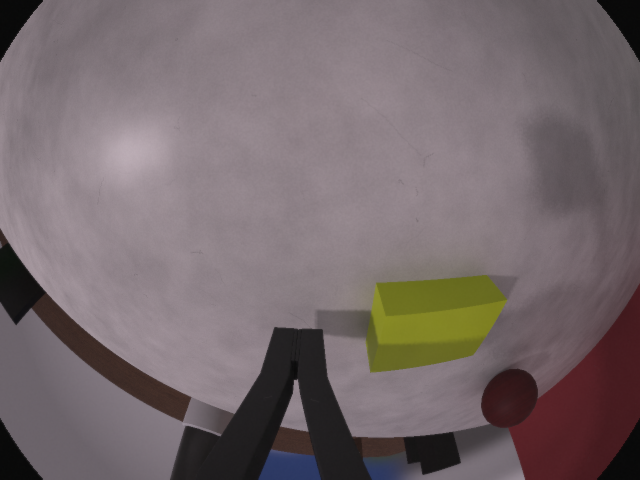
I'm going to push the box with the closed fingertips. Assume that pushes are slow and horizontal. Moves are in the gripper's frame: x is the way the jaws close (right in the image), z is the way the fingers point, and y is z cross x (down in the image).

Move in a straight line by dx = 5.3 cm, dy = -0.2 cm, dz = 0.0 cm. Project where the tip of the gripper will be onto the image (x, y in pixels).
(404, 335)

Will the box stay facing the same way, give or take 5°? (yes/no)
yes
